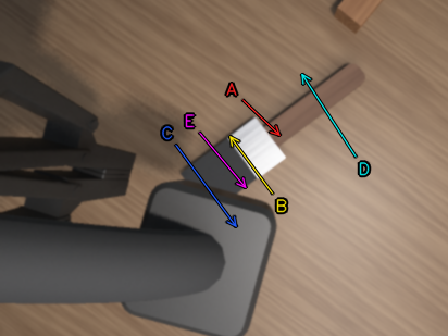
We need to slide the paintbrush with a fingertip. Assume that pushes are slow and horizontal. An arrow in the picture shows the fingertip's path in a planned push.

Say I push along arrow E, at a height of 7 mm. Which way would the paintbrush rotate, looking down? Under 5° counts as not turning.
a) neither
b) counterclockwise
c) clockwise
b
